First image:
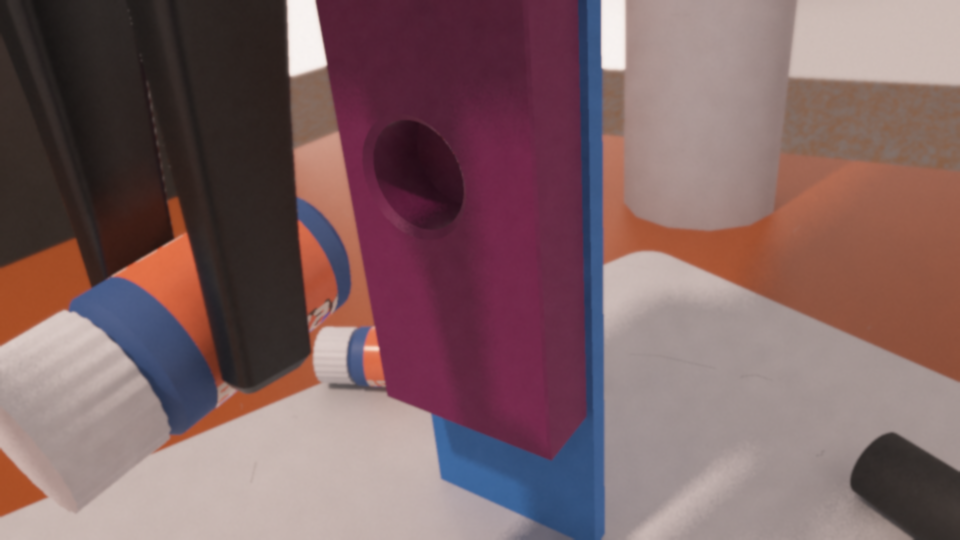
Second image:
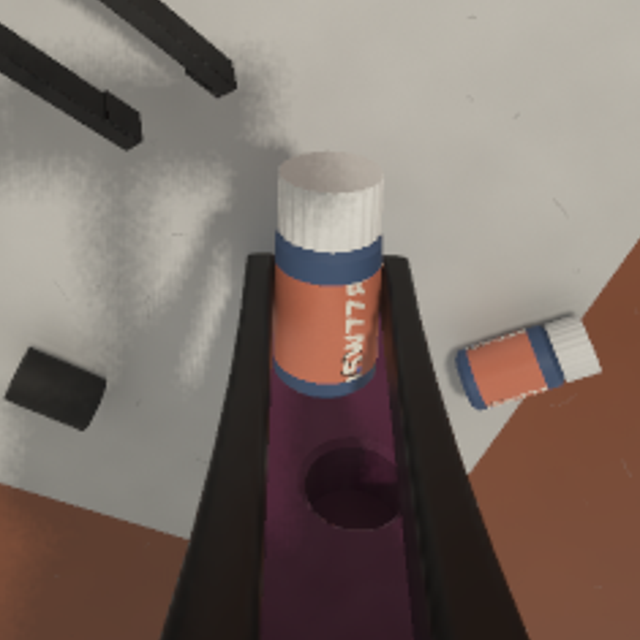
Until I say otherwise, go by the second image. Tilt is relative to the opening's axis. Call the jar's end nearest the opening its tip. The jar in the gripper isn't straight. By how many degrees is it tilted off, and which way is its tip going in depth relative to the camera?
6°, tip toward the camera

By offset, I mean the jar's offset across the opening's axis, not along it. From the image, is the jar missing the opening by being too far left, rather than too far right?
Yes

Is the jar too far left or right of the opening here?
left

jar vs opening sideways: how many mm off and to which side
8.1 mm, left

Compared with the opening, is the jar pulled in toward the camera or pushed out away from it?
Pulled in
